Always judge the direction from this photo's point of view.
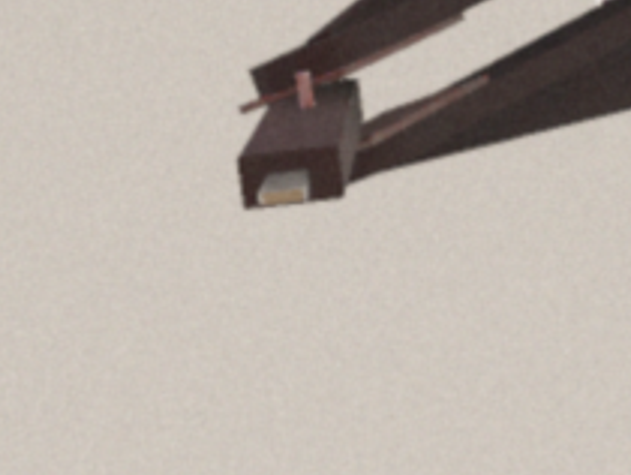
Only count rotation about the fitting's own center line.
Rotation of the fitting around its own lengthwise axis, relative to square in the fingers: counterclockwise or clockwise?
clockwise

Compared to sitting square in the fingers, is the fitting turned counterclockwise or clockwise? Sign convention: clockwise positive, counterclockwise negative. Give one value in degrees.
14.3

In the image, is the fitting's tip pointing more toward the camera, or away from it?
toward
